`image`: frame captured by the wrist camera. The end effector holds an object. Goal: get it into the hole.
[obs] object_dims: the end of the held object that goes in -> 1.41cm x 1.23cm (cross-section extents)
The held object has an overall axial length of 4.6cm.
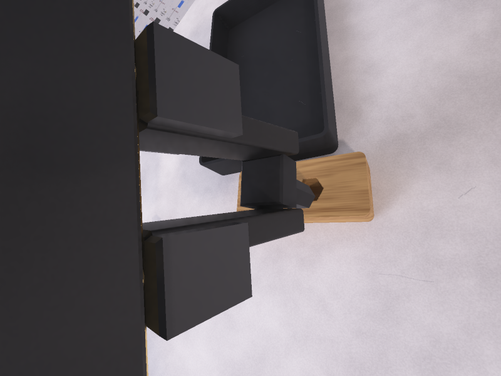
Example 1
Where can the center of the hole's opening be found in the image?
(309, 189)
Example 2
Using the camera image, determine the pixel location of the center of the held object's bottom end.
(303, 197)
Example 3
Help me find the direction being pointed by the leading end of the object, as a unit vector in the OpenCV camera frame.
[0.57, 0.19, 0.80]
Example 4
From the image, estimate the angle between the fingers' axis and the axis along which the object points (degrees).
13.6°
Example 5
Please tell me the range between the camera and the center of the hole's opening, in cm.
14.8 cm
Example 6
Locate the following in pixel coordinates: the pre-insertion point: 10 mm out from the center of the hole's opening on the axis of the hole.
(304, 184)
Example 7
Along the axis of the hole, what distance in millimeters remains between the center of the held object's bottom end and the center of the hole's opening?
11.7 mm
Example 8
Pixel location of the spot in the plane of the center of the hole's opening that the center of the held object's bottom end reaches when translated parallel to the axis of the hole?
(309, 201)
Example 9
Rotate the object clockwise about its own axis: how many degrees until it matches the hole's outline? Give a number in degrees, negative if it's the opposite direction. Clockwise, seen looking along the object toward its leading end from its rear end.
-1.5
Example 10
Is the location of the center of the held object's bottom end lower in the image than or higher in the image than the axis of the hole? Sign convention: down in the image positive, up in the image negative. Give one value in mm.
7.6
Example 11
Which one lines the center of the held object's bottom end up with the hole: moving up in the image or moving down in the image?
up
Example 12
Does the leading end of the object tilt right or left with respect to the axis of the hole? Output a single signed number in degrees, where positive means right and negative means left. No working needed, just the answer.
2.9
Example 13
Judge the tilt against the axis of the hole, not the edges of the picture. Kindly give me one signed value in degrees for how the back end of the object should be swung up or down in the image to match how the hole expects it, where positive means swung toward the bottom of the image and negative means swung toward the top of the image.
-4.3°
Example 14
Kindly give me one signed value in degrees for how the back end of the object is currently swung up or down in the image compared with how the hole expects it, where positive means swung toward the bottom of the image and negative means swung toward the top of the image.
+4.3°
